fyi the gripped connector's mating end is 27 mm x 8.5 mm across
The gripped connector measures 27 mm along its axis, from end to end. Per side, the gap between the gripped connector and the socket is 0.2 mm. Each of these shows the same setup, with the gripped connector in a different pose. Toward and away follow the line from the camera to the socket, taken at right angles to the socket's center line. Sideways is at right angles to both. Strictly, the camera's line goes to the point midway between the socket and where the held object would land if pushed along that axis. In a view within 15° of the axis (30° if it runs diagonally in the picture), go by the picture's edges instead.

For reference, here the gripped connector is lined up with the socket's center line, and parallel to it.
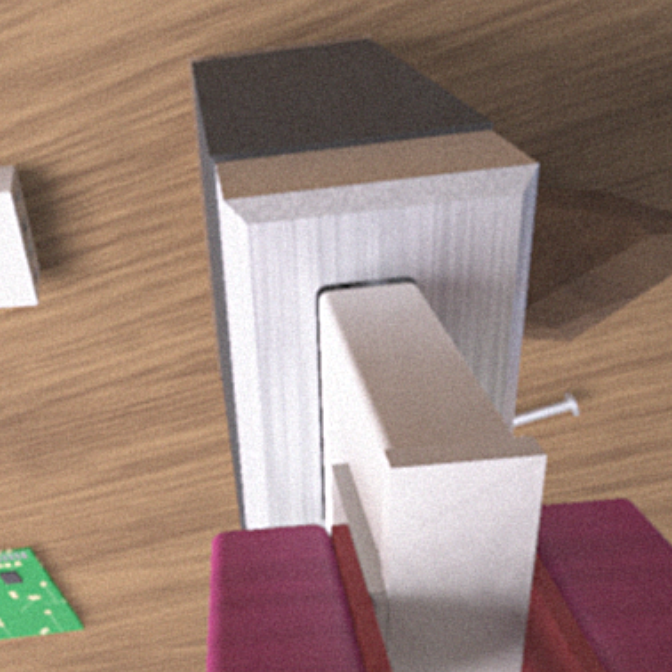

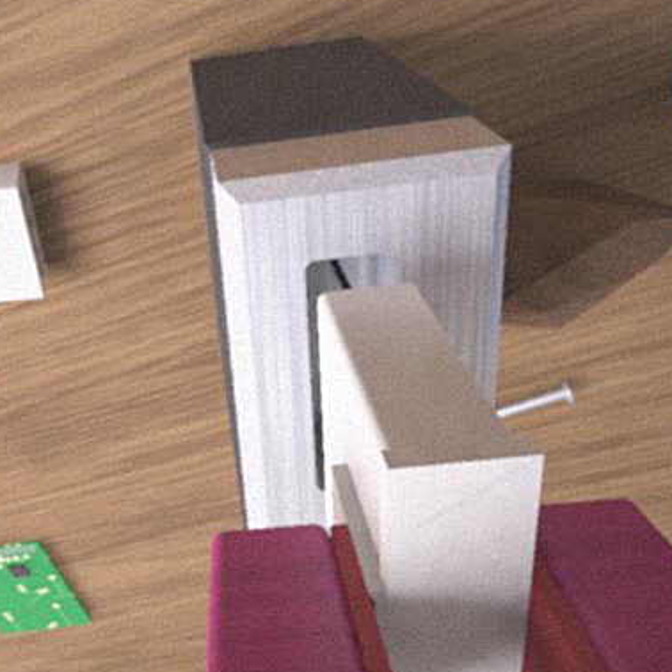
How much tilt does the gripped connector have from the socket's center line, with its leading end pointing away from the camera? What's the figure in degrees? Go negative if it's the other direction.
-0.4
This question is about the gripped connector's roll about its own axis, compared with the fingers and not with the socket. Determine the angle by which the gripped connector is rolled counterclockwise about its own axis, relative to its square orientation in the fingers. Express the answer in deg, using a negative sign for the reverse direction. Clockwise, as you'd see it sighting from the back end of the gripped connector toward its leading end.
0.7
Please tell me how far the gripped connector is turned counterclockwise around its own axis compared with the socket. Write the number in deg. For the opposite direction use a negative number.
0.0
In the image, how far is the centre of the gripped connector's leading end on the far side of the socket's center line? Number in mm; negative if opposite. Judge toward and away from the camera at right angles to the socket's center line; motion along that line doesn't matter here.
0.0
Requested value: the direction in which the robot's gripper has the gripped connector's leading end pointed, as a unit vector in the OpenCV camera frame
[0.03, -0.47, 0.88]

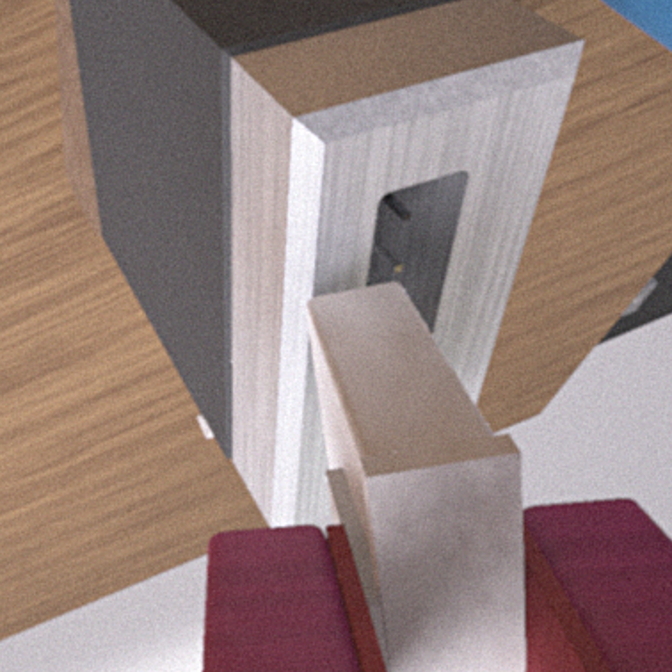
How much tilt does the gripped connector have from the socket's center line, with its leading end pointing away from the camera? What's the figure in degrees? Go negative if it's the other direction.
24.5
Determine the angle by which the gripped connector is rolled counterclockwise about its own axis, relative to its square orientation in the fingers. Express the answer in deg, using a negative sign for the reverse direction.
5.5
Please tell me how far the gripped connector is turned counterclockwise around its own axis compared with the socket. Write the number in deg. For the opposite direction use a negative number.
5.5
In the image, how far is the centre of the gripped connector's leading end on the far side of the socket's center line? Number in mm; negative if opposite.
2.3
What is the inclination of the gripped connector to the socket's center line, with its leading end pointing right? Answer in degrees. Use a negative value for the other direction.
7.3
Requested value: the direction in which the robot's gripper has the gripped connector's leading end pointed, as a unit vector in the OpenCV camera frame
[0.03, -0.47, 0.88]
